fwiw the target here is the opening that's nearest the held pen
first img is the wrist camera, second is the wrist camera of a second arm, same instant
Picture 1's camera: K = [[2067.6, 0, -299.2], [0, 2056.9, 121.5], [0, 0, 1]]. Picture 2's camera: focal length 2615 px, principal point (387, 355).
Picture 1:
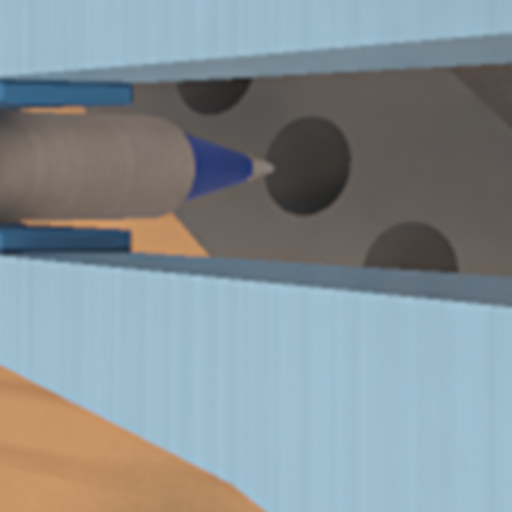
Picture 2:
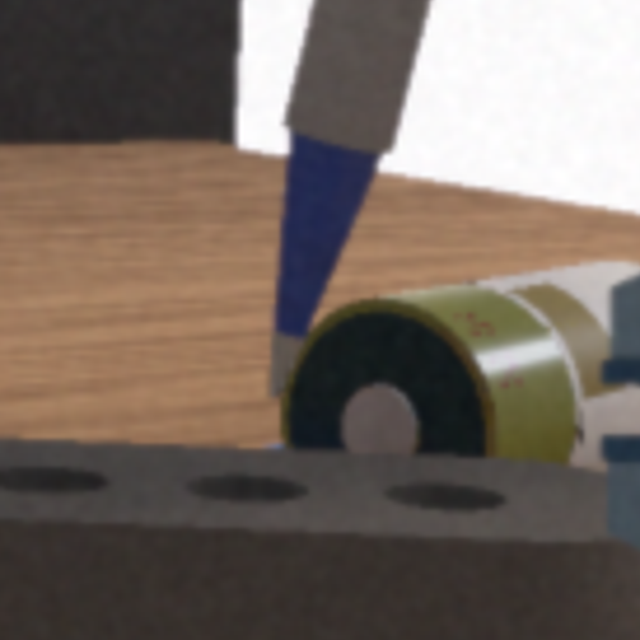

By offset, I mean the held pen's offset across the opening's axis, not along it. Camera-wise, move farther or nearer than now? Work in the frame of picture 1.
Farther
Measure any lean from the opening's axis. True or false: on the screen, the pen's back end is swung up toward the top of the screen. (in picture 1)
False
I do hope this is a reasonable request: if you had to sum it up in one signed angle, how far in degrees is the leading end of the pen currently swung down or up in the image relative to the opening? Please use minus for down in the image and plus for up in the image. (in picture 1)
+7°
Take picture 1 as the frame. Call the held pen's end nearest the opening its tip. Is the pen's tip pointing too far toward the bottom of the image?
No
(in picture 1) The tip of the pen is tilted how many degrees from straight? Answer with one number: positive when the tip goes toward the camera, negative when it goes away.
-9°
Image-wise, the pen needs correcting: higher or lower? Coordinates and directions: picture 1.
Higher
